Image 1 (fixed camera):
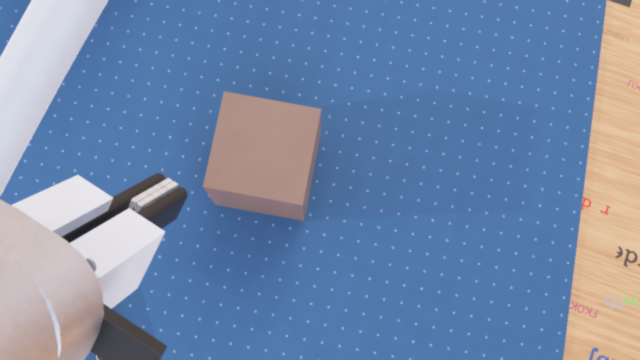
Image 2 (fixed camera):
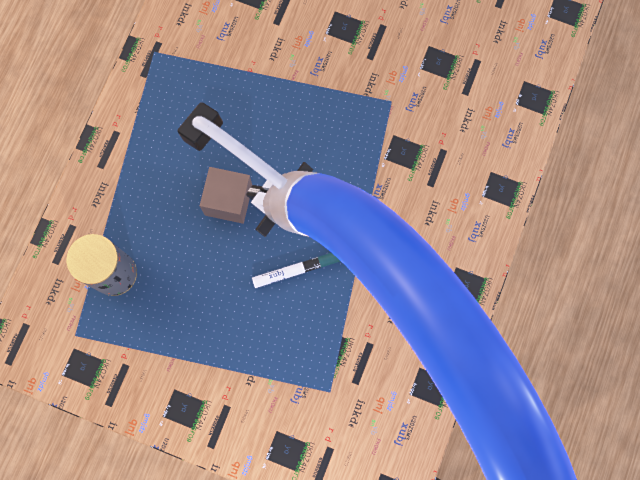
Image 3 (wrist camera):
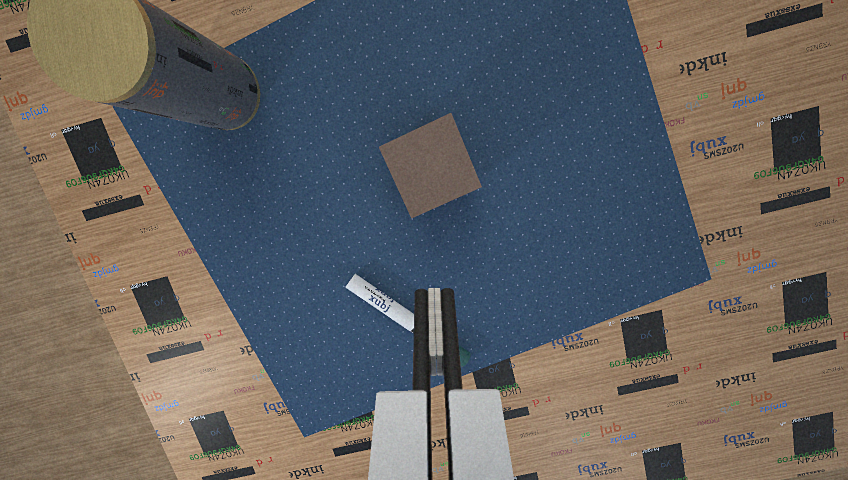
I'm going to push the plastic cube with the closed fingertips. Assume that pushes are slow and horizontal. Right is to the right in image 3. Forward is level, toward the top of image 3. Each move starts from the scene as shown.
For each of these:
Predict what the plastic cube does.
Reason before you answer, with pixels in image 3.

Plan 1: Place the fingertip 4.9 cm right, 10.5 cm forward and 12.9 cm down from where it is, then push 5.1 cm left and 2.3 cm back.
Center of mass: [430, 168]
Path: [496, 109] to [430, 140]
Looking along the push, its line passes 1.9 cm right of the center of mass.
Pushing on the right turns it counterclockwise.
Answer: It slides, and turns counterclockwise by about 15° (seen from above).

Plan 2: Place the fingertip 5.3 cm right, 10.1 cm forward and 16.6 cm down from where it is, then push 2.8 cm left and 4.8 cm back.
Center of mass: [430, 168]
Path: [493, 122] to [460, 178]
Looking along the push, its line passes 2.8 cm left of the center of mass.
Pushing on the left turns it clockwise.
Answer: It slides, and turns clockwise by about 45° (seen from above).

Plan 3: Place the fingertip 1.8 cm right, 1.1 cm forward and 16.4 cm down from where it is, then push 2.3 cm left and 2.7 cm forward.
Center of mass: [430, 168]
Path: [452, 224] to [427, 194]
Looking along the push, its line passes 1.7 cm left of the center of mass.
Pushing on the left turns it clockwise.
Answer: It slides, and turns clockwise by about 20° (seen from above).
